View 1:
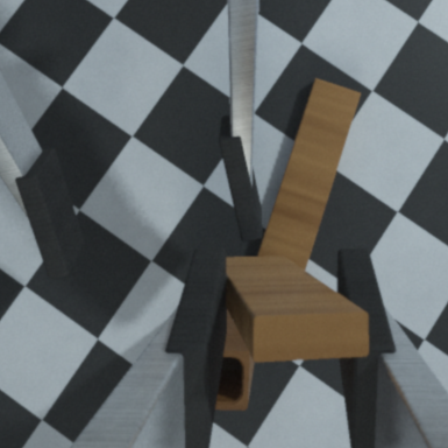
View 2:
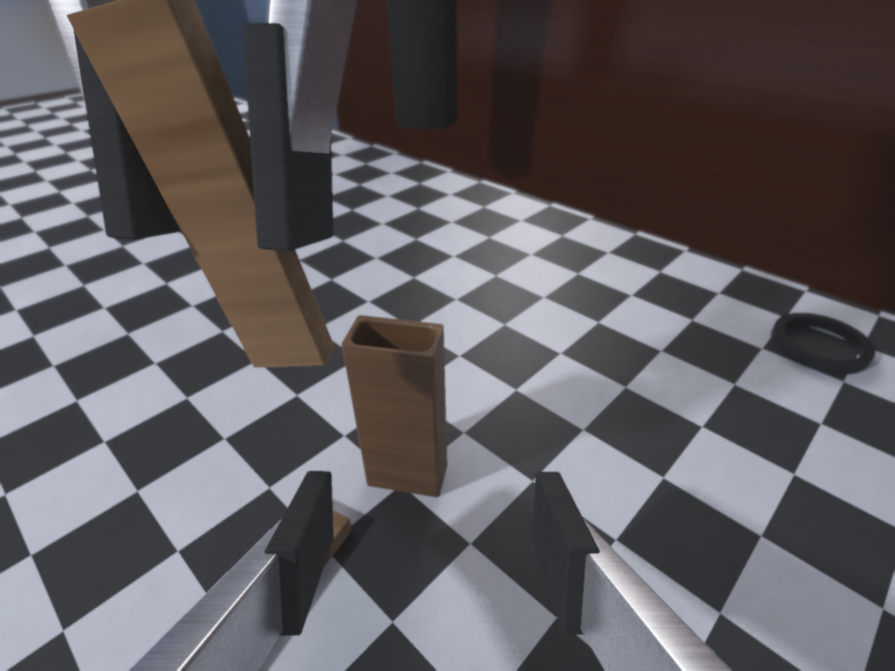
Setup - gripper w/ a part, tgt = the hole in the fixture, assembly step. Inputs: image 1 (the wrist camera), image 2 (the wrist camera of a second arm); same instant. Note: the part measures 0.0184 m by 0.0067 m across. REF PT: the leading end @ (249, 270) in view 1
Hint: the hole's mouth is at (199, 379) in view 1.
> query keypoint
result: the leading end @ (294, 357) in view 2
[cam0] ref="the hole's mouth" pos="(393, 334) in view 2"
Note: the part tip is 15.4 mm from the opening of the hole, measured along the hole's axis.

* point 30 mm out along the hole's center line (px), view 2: (384, 241)
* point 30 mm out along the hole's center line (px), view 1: (183, 419)

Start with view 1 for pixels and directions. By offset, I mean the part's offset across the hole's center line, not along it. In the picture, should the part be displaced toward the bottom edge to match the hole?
Yes

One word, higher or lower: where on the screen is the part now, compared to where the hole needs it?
higher
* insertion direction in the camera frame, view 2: [0.02, 0.79, 0.61]
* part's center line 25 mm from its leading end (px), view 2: (249, 262)
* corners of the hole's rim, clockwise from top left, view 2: (362, 318), (437, 327), (428, 351), (348, 342)
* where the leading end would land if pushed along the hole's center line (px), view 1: (252, 262)
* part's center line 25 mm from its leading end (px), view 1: (265, 286)

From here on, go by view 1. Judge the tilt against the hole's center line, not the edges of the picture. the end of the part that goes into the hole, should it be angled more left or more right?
right

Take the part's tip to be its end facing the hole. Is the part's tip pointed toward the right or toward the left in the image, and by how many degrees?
Toward the left, 11°
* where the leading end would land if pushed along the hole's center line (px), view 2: (306, 404)
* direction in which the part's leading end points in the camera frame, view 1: [-0.21, 0.14, 0.97]
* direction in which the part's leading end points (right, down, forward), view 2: [0.20, 0.80, 0.57]

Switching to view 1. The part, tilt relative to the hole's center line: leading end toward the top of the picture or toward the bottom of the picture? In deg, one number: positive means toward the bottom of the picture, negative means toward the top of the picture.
-1

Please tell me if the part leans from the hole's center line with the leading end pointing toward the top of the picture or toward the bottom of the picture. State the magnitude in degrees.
1 degree up

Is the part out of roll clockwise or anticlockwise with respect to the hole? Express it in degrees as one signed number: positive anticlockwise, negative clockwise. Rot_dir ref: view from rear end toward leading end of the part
2

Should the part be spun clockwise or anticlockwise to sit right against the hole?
clockwise

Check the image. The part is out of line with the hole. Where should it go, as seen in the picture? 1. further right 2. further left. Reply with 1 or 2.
2

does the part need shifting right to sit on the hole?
no
